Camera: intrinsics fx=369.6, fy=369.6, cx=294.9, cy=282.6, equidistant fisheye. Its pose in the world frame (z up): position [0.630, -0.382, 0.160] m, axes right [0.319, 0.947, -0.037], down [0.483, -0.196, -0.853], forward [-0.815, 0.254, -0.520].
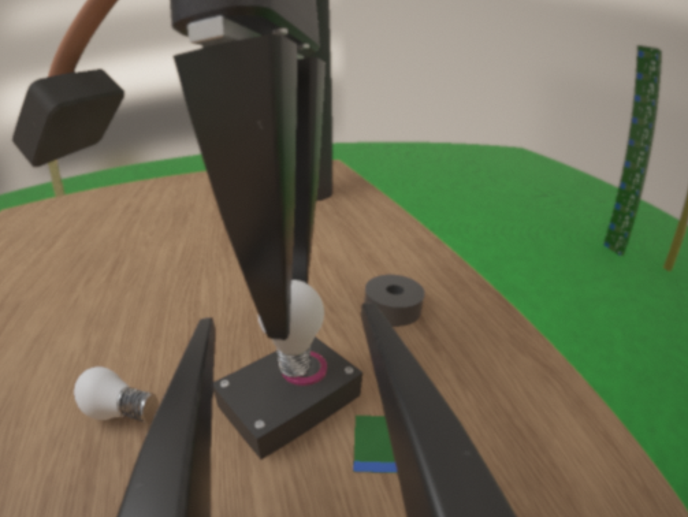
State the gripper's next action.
Tilt the gripped light bulb's top 3.2 degrees away from the camera, pivoting on its lower end. Shift the gripped light bulb 0.48 cm right and 0.22 cm away from the camera. Then push it straight in.
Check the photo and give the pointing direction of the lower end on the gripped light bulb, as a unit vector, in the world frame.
[-0.05, 0.03, -1.00]
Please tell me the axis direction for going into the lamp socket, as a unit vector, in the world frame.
[0.00, 0.00, -1.00]
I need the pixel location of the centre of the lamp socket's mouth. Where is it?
x=304, y=365
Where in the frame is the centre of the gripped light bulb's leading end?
x=295, y=365
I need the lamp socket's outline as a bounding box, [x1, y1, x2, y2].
[287, 354, 320, 377]
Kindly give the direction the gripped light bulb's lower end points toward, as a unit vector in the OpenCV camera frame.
[0.05, 0.82, 0.57]
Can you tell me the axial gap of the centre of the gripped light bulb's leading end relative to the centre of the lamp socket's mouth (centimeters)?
0.22
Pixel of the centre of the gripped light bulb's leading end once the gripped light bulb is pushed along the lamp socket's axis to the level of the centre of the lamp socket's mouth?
x=295, y=368
